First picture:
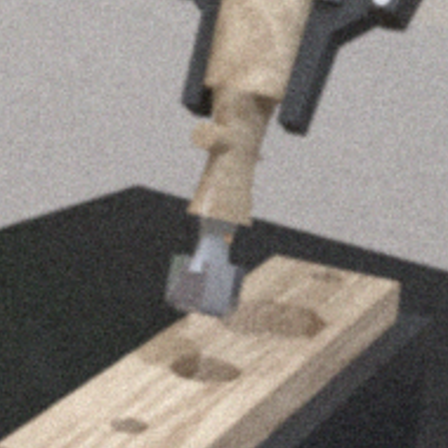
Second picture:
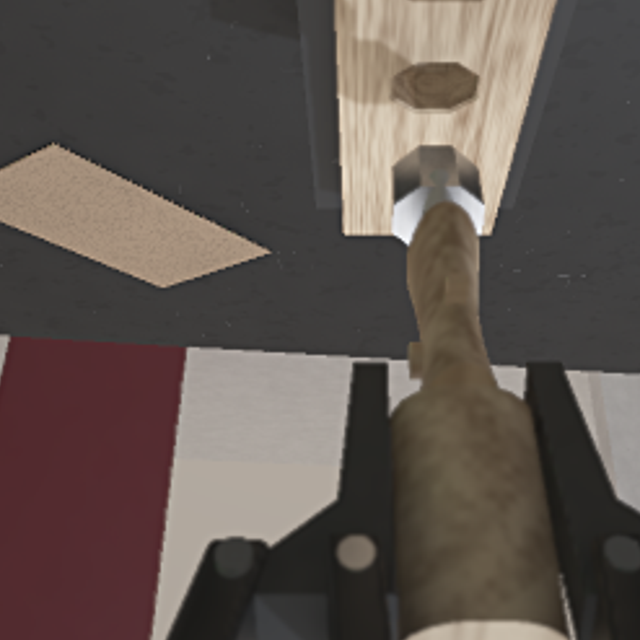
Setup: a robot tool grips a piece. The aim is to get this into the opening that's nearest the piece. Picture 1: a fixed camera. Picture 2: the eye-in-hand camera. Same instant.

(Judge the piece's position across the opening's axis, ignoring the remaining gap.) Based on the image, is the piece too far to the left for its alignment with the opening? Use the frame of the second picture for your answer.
Yes
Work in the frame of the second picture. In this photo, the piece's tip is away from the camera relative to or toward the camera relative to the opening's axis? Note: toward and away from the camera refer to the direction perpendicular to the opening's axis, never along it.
Away
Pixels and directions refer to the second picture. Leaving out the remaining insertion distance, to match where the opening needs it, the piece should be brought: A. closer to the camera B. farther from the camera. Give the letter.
A
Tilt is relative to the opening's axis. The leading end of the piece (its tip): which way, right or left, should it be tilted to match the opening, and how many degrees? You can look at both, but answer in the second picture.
Right, 2.0°
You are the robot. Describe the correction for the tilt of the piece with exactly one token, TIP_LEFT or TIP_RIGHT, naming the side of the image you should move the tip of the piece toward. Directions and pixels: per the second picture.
TIP_RIGHT
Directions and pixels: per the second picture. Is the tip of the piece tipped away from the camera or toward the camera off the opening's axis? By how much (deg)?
Away, 18.9 degrees
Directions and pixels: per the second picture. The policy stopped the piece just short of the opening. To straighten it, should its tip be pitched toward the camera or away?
Its tip should be pitched toward the camera.
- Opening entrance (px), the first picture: (205, 368)
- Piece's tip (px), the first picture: (199, 312)
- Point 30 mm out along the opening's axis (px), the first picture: (213, 267)
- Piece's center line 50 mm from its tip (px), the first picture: (238, 133)
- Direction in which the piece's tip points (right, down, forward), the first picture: [-0.21, 0.98, 0.02]
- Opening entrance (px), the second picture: (435, 88)
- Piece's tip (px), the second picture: (433, 173)
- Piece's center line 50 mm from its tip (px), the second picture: (453, 370)
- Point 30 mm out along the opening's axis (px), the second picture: (441, 209)
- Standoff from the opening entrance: 1.83 cm
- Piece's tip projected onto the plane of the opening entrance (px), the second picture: (429, 103)
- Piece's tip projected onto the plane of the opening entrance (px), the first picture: (194, 374)
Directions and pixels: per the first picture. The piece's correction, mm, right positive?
3.0 mm
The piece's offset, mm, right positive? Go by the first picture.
-3.0 mm
